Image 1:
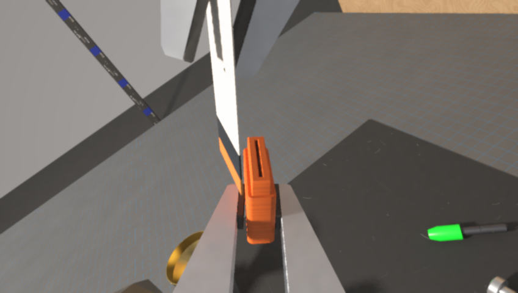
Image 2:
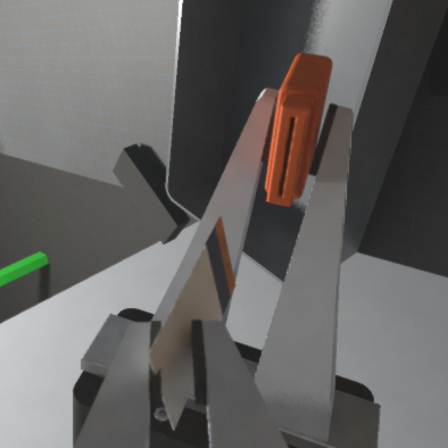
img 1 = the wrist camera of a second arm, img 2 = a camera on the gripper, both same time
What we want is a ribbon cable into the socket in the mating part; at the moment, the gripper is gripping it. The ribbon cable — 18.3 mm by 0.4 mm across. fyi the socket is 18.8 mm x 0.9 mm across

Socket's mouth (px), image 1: (258, 156)
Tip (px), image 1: (230, 170)
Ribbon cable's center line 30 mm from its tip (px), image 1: (219, 36)
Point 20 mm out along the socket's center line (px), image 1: (258, 95)
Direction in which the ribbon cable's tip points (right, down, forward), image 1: [0.02, 0.84, 0.54]
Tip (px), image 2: (227, 252)
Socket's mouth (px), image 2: (286, 159)
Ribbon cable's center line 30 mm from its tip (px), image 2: (180, 353)
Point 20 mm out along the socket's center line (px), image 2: (265, 215)
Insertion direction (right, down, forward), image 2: [0.32, -0.60, 0.74]
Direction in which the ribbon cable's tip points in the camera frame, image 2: [0.34, -0.57, 0.75]
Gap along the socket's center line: 10.3 mm
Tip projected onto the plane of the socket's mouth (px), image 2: (239, 224)
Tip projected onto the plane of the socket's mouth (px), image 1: (232, 202)

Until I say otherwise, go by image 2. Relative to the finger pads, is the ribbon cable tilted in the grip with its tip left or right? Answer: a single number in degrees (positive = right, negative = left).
21

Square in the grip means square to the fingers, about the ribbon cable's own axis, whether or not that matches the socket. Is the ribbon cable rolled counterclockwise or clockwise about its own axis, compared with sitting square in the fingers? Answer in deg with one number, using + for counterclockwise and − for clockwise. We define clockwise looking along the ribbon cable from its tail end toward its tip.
12

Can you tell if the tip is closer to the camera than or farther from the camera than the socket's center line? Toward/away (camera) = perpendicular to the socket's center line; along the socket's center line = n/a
Farther

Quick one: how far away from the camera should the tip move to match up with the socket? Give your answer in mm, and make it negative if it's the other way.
-20.3

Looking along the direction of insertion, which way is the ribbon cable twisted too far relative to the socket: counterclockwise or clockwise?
counterclockwise

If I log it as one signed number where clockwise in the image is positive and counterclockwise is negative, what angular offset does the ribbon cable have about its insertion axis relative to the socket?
-15°

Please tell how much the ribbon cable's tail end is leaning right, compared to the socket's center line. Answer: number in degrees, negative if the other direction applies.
-1

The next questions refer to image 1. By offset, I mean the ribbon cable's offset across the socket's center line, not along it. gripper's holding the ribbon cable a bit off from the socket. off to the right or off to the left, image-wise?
to the left
